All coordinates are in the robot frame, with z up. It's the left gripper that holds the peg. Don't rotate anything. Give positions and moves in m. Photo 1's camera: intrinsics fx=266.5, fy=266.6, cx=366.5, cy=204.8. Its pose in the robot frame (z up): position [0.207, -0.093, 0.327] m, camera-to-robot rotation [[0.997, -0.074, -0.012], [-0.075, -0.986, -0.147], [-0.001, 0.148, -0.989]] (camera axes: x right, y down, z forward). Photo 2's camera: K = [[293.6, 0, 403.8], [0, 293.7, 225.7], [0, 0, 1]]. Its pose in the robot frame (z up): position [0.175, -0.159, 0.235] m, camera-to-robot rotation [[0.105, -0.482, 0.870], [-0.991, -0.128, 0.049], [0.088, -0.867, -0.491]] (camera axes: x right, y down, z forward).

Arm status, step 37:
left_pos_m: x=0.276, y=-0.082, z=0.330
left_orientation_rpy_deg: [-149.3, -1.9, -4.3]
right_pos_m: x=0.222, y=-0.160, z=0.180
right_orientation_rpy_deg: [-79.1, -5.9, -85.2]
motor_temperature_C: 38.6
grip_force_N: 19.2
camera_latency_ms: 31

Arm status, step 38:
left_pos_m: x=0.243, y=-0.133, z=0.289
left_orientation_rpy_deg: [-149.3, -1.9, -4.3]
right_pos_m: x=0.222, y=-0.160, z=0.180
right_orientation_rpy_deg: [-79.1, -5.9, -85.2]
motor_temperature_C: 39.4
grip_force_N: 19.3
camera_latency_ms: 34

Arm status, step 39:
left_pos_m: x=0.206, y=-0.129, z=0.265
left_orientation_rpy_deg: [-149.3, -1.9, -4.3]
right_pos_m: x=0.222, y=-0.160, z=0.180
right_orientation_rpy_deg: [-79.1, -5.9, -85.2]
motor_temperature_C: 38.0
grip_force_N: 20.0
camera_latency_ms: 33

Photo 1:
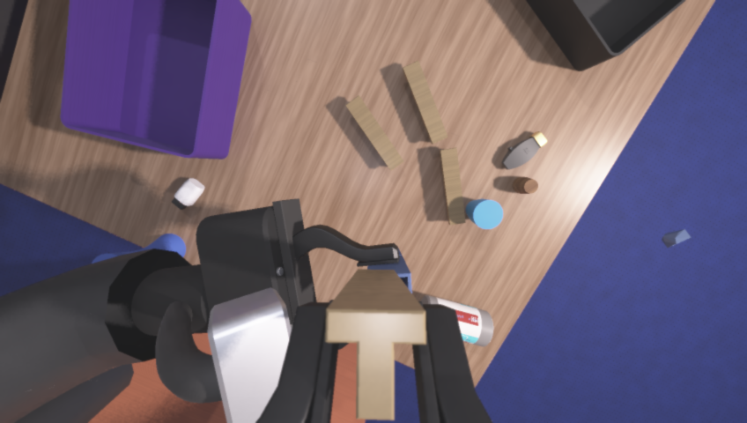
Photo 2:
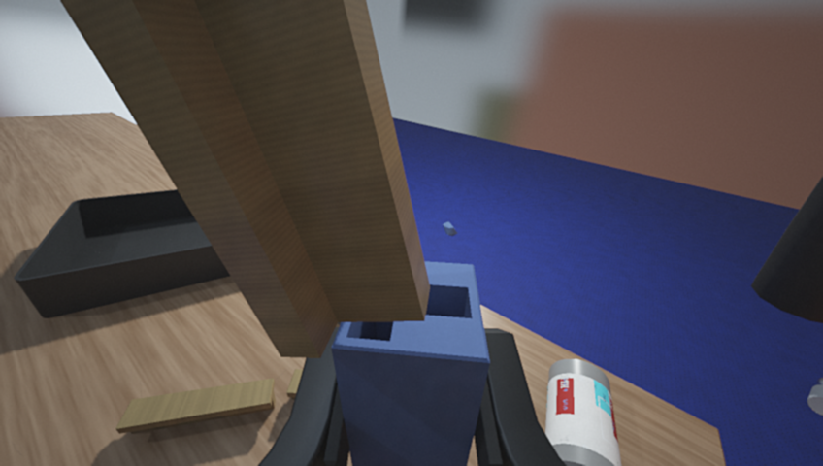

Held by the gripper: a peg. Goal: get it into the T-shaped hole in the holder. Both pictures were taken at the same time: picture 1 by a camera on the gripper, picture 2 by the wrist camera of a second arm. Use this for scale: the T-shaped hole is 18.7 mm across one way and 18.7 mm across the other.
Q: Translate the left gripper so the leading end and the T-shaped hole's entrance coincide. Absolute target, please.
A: x=0.213, y=-0.136, z=0.261
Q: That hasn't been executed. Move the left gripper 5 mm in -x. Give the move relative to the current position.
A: x=-0.005, y=0.000, z=0.000
